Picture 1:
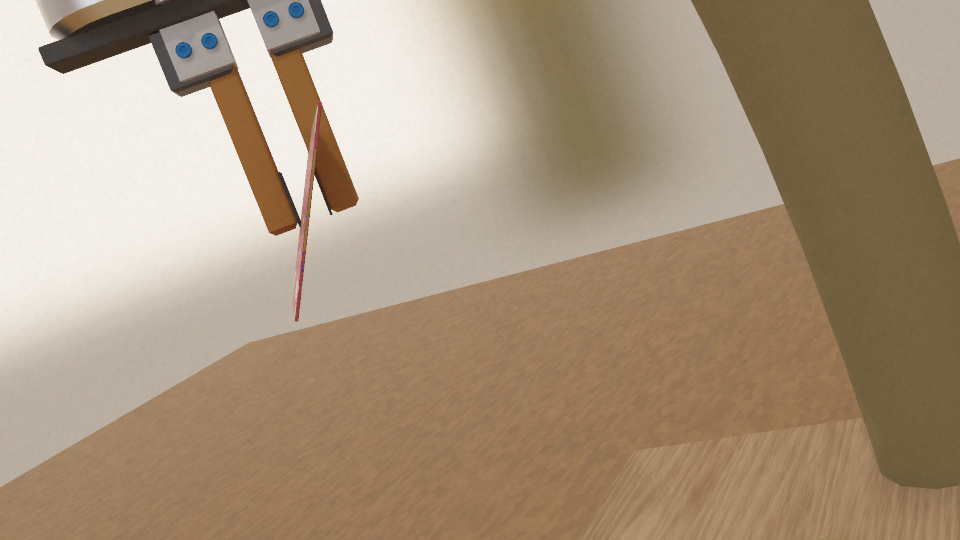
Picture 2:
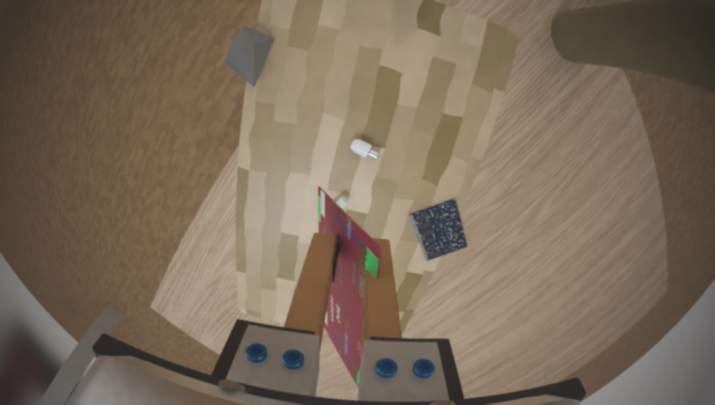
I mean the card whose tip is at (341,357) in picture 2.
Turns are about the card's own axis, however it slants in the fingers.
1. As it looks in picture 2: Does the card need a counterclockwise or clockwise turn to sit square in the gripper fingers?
Clockwise
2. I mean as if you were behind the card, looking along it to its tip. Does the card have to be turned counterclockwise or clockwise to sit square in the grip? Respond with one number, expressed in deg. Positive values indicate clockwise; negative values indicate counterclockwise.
28
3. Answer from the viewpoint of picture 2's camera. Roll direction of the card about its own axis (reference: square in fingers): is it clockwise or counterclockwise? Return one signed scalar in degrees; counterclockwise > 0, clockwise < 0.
28
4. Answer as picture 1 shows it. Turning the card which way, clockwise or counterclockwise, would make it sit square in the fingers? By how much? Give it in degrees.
Counterclockwise, 28°
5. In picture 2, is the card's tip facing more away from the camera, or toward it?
Away
